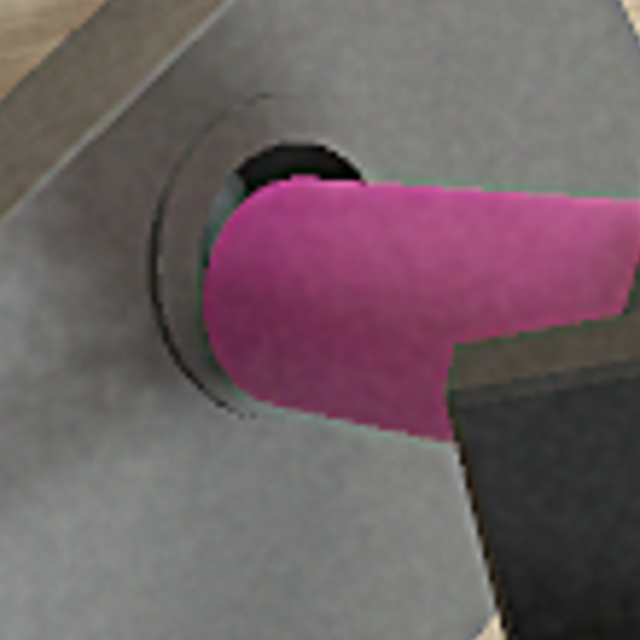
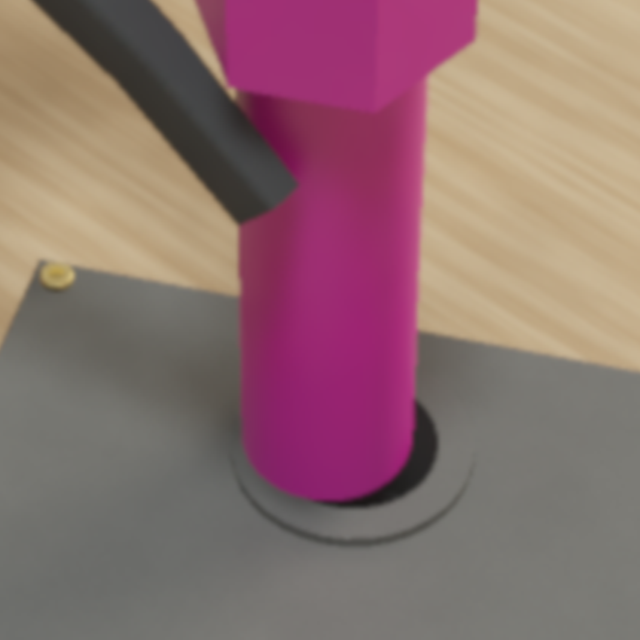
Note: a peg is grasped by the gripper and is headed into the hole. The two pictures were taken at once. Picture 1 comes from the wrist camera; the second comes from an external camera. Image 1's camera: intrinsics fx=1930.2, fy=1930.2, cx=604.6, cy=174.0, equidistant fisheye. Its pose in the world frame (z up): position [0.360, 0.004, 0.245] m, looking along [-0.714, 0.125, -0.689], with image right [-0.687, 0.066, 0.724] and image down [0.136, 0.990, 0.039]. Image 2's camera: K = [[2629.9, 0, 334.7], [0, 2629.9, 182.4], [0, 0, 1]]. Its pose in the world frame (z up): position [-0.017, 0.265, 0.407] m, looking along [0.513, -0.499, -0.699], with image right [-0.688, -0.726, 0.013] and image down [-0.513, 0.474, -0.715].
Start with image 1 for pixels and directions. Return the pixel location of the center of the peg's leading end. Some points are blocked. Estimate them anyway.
[298, 293]
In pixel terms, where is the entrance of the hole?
[296, 258]
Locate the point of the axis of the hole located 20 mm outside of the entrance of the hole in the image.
[390, 269]
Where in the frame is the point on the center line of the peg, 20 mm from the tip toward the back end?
[394, 307]
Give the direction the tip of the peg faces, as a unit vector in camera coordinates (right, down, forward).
[-0.72, -0.04, 0.69]
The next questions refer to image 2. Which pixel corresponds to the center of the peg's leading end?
[326, 433]
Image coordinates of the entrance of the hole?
[352, 441]
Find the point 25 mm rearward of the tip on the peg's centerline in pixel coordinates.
[328, 341]
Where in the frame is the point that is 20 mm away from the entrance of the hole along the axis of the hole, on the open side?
[354, 369]
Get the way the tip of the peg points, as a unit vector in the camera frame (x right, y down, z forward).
[-0.01, 0.71, 0.70]
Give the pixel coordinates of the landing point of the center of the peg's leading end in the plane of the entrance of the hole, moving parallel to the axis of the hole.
[326, 445]
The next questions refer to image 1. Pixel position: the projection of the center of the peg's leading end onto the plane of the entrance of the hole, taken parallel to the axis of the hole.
[284, 291]
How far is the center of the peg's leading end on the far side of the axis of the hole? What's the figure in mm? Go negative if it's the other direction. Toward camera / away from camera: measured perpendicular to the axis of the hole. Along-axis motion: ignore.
-1.3
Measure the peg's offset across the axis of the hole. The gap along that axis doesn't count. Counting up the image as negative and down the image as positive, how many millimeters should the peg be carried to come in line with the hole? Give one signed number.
-4.7 mm
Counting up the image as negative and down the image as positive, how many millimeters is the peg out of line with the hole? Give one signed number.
+4.7 mm
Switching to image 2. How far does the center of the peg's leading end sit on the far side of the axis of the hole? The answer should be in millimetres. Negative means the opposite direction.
-1.1
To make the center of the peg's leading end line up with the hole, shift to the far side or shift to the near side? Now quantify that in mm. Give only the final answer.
1.1 mm to the far side
